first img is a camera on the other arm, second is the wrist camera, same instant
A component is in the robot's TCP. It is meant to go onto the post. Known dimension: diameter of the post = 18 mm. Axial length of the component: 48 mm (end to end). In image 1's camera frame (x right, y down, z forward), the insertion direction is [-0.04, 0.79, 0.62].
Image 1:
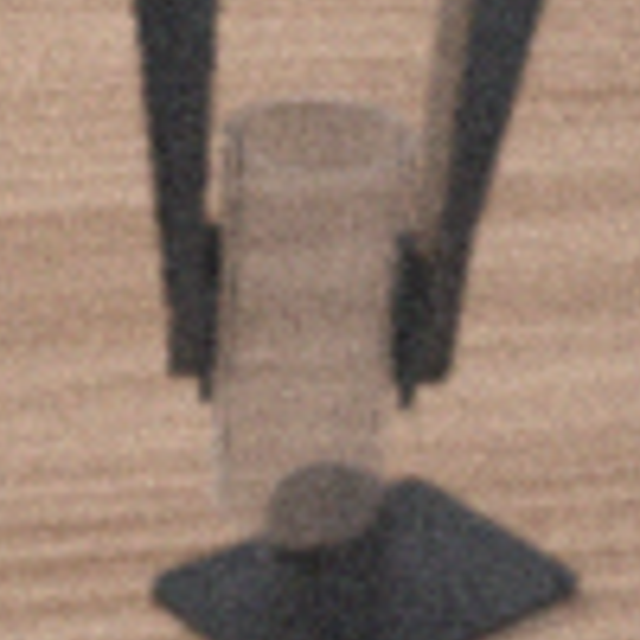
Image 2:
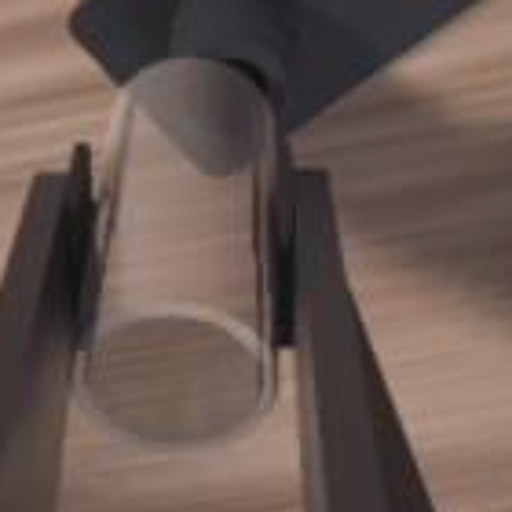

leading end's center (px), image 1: (294, 498)
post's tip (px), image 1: (335, 488)
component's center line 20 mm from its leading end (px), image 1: (304, 359)
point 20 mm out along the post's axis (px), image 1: (349, 348)
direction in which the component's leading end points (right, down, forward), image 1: [-0.02, 0.75, 0.66]
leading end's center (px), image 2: (192, 127)
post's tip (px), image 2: (234, 88)
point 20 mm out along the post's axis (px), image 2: (235, 166)
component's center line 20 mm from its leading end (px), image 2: (185, 217)
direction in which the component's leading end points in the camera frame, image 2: [0.00, -0.53, 0.85]
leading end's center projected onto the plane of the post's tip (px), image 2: (192, 122)
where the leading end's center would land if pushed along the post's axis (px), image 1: (293, 506)
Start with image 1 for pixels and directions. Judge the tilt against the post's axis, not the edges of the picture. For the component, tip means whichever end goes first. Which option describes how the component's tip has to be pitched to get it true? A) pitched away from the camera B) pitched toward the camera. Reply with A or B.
B
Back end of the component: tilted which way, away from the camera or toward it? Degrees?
Toward the camera, 4°
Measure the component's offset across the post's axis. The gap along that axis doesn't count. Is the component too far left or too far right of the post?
left
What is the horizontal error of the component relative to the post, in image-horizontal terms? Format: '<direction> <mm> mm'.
left 5.1 mm
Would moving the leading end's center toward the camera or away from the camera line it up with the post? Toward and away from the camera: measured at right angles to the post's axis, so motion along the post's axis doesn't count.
away
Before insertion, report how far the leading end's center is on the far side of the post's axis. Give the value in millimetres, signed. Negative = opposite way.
-5.6
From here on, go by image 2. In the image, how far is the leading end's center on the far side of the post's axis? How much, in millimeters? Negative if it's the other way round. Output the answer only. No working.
5.3
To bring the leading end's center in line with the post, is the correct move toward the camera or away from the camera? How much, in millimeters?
5.3 mm toward
